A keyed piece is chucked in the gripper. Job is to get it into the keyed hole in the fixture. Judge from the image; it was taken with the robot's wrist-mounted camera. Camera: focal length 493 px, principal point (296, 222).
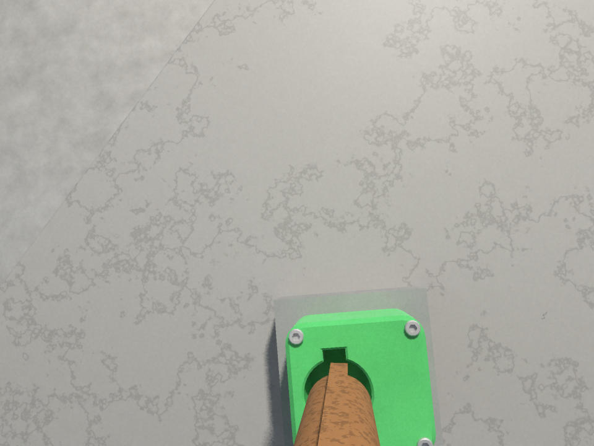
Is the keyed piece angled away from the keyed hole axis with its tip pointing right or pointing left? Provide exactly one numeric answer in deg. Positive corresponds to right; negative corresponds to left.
1
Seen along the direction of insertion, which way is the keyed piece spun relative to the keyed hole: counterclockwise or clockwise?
It's spun clockwise.
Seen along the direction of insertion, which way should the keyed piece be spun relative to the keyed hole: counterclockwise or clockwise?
It should be spun counterclockwise.
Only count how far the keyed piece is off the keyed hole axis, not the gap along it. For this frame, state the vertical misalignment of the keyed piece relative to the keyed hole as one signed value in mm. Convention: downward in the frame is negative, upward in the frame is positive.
-1.1 mm
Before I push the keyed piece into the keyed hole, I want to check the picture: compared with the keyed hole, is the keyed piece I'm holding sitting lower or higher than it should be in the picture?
lower
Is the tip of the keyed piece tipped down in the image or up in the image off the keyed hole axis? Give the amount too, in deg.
0°
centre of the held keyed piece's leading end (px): (339, 407)
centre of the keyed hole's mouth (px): (337, 394)
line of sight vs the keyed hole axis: 14°
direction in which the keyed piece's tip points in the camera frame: [0.10, 0.09, 0.99]
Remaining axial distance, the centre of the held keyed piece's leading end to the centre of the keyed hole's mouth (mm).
Can't tell exactly from nearly end-on: roughly 0 to 21 mm. A side view would help.
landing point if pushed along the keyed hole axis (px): (339, 396)
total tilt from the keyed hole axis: 1°
